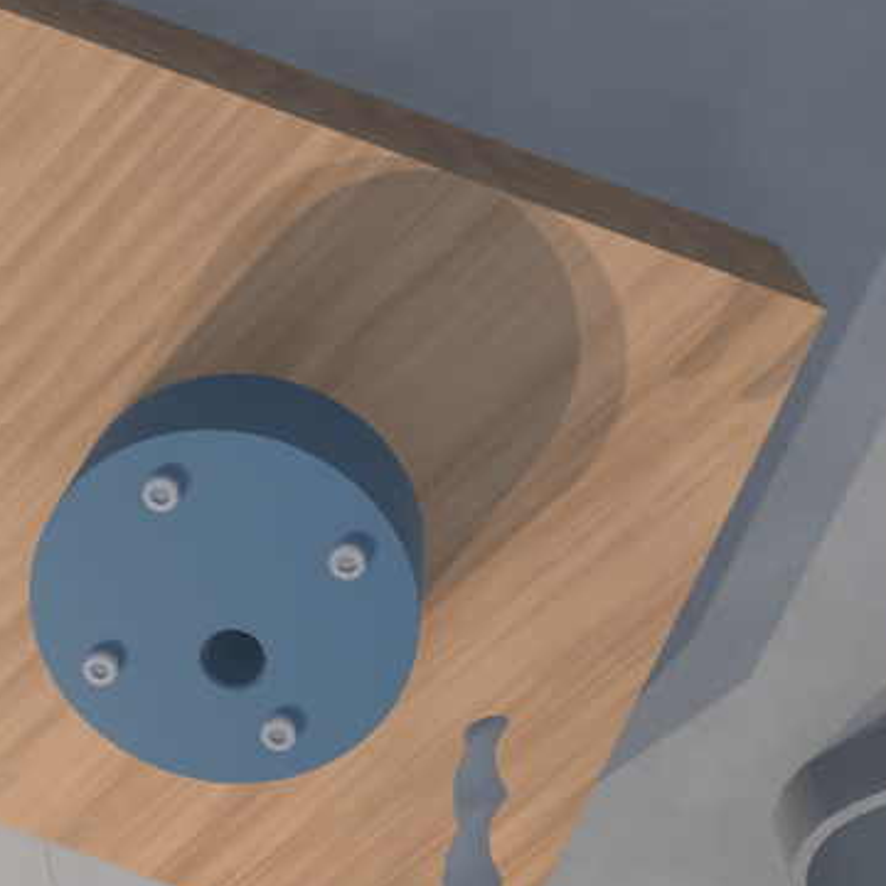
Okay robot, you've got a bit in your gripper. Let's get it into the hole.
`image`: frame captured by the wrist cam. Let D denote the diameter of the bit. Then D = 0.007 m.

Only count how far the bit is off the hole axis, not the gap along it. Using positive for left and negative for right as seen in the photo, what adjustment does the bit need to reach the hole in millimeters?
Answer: +35.8 mm
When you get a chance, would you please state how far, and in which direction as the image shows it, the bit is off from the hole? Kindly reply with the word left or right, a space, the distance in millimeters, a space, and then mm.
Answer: right 35.8 mm
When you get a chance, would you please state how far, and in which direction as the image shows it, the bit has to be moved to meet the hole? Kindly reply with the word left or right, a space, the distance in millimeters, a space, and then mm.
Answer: left 35.8 mm
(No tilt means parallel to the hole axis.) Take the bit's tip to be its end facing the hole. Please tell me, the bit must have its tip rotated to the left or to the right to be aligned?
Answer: To the left.
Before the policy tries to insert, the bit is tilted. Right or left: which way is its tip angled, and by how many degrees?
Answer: Right, 3.4 degrees
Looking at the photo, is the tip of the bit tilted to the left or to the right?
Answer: To the right.
